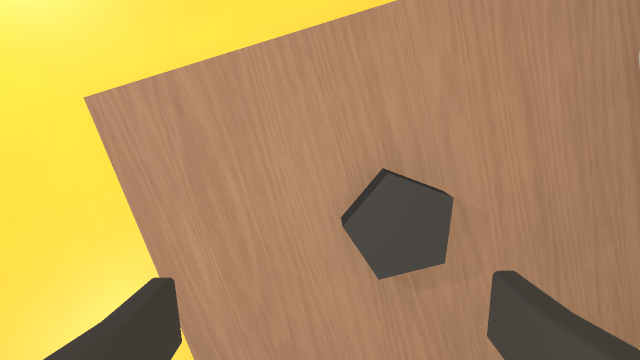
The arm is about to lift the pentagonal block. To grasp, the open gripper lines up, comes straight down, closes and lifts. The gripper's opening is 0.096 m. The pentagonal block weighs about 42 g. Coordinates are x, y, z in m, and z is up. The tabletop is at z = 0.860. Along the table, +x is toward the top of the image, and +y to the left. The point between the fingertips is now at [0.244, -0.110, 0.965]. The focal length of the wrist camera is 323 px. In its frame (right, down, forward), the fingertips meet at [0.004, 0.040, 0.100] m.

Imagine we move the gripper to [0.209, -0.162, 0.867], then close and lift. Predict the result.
It's held firmly, and lifts cleanly.

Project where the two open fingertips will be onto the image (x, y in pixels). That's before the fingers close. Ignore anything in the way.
[333, 266] and [486, 263]
